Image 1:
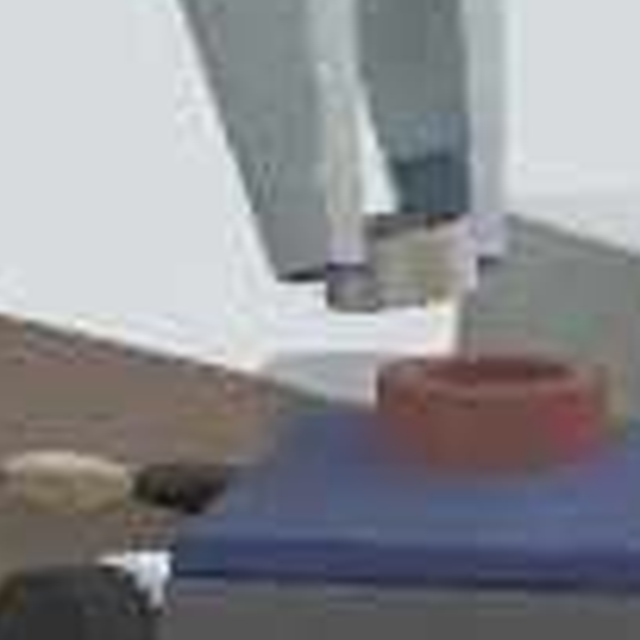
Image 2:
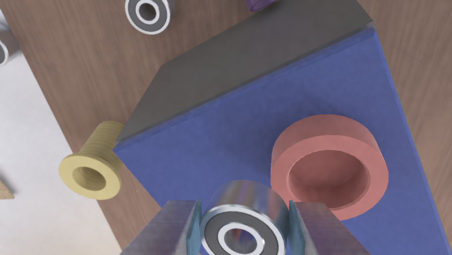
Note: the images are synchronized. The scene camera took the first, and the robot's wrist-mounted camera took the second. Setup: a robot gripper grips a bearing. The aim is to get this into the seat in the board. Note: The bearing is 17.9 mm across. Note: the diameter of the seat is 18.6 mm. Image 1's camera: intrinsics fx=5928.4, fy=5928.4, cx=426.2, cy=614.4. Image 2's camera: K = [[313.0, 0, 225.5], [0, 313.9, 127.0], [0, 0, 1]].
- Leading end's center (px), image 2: (248, 213)
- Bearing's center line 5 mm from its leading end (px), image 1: (395, 252)
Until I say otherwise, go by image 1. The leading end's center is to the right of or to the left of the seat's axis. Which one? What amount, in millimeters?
Left, 11 mm
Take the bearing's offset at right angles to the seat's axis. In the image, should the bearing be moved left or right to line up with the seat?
Right
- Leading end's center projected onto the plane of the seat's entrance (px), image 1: (401, 394)
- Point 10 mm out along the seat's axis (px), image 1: (492, 288)
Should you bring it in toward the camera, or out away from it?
Out away from it
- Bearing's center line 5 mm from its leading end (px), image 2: (243, 229)
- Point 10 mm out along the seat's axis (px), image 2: (332, 213)
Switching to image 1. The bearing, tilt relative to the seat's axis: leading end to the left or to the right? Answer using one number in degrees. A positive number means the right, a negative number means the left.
8
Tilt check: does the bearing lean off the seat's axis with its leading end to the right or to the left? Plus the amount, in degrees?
Right, 8°
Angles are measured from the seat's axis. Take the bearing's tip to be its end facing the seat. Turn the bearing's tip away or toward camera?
toward
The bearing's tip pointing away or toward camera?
away
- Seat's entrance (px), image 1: (491, 371)
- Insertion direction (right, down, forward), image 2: [0.15, -0.52, 0.84]
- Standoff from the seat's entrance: 12 mm
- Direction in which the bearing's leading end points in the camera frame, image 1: [0.14, 0.96, 0.25]
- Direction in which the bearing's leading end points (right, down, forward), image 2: [0.27, -0.44, 0.86]
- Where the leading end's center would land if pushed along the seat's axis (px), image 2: (253, 178)
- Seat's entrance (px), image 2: (327, 182)
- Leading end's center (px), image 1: (401, 294)
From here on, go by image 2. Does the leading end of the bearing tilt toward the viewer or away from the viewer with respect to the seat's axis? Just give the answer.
Away
